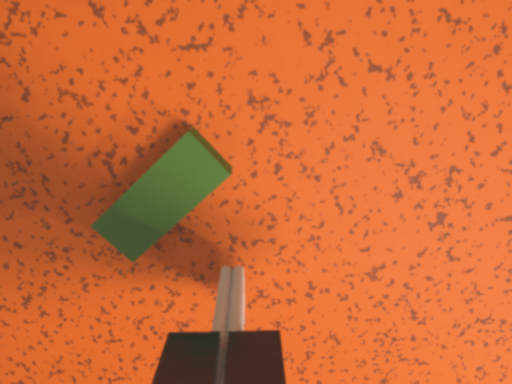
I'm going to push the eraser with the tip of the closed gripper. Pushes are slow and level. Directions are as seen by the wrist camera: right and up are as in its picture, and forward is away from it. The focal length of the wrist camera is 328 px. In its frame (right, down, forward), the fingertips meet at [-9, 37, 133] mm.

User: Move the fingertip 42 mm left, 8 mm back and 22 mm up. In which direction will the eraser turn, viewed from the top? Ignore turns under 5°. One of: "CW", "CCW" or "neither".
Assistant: CW
